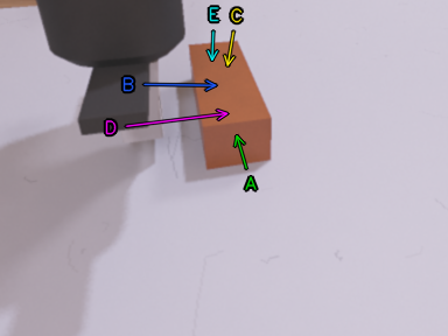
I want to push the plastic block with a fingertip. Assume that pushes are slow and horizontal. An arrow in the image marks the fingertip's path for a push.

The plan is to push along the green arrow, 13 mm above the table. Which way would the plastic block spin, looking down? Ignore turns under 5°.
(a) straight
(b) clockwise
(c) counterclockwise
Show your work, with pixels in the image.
The push goes from [246, 168] to [236, 135].
In the image, it goes mostly up.
The center of mass is at [224, 94].
The push's line passes through the center of mass.
Pushing up, through the center of mass, slides it with almost no turn.
Answer: a
